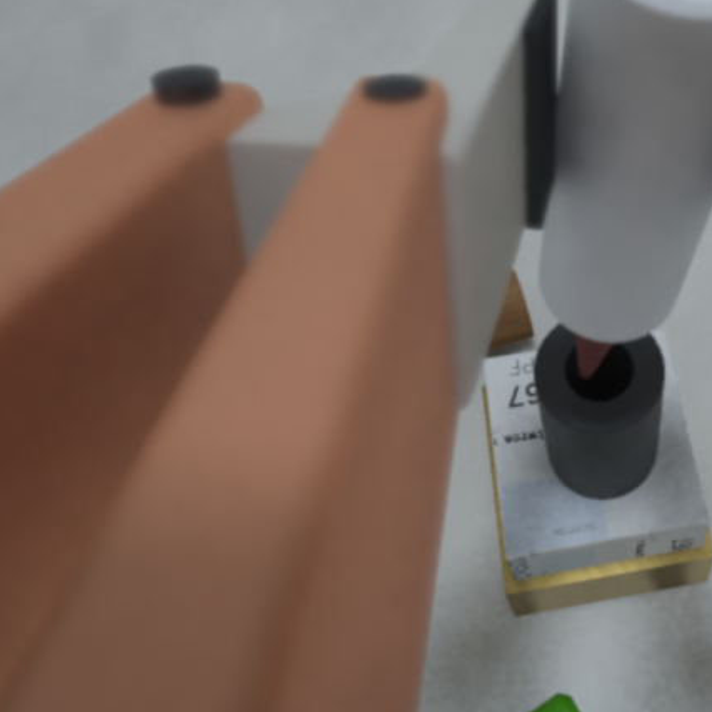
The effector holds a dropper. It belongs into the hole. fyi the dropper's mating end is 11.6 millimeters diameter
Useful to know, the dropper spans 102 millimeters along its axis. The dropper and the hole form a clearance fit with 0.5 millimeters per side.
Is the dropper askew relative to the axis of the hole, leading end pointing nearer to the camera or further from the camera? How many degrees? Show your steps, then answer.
If it were straight, the dropper would be seen about 23° from end-on
It's seen about 23° from end-on
Its back end leans 23 - 23 = 0°
Final answer: 0 deg
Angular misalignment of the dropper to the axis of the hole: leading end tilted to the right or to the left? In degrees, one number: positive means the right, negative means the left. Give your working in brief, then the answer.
Leading end at (586, 371)
50 mm back along its center line: (621, 225)
If it were straight, that would be at (575, 222)
The difference has a component of 45.8 px to the right
At about 7.46 px/mm, that's 45.8 / 7.46 = 6.1 mm
Its back end leans asin(6.1 / 50) = 7° that way, so its leading end points to the left
Final answer: -7
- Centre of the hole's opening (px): (599, 368)
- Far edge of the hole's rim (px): (597, 336)
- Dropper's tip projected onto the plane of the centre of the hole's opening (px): (586, 374)
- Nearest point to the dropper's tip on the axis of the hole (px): (599, 365)
